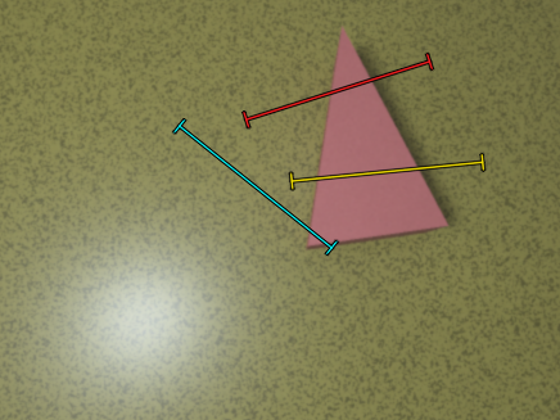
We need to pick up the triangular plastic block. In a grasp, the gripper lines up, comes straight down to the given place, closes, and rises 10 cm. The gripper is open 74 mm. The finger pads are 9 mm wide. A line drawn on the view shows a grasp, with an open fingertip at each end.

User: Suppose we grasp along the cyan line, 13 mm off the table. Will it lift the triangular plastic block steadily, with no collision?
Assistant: No
